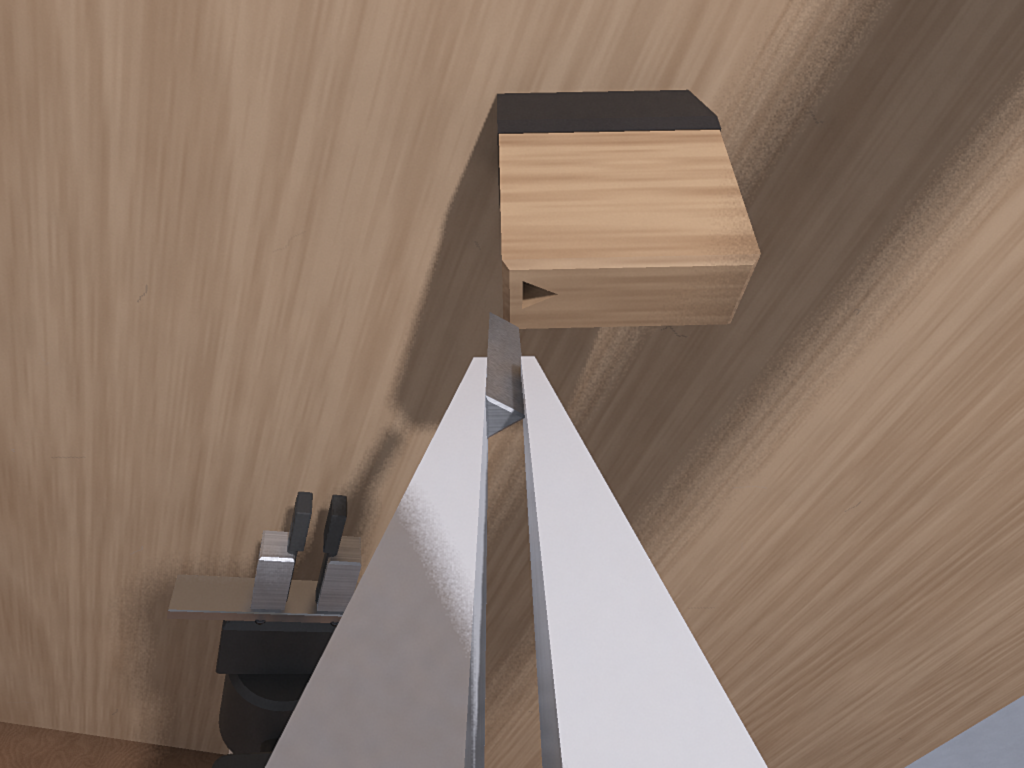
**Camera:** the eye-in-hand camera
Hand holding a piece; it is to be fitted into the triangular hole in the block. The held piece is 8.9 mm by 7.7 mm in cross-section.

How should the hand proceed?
Tilt the piece's rear end 35° away from the viewer, pivoting on its leading end. Move the piece 10 mm to the right and 8 mm toward the viewer. Then slide it straight in.
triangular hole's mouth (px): (534, 295)
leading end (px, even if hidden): (499, 327)
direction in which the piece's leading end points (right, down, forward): [-0.02, -0.37, 0.93]
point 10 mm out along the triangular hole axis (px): (536, 324)
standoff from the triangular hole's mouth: 4 mm
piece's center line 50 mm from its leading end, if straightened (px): (502, 499)
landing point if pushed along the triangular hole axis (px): (499, 315)
